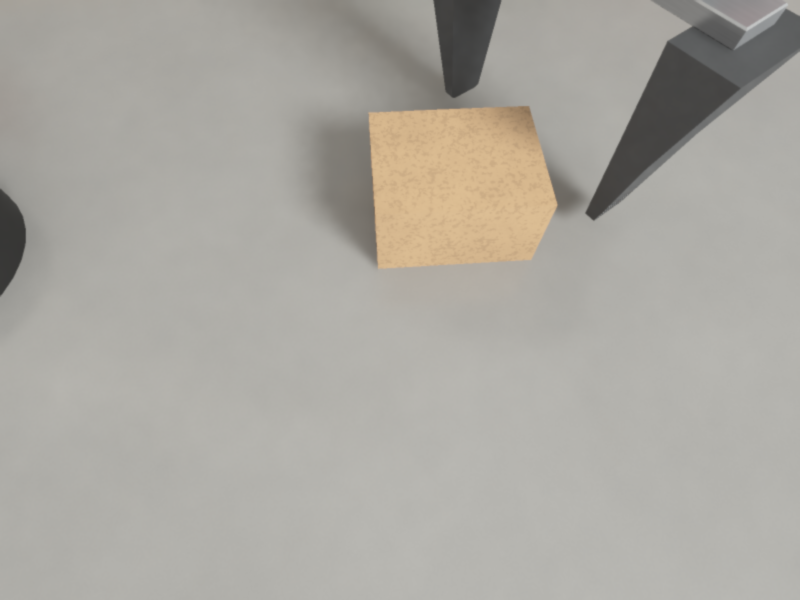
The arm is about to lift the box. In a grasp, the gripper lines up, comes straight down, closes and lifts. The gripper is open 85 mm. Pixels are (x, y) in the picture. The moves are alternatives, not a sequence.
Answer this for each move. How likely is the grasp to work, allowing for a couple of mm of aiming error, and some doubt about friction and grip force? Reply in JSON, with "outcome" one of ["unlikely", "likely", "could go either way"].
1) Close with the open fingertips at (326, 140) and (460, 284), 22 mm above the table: {"outcome": "unlikely"}
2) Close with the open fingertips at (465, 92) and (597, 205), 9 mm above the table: {"outcome": "unlikely"}
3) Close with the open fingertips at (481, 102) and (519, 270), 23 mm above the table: {"outcome": "likely"}
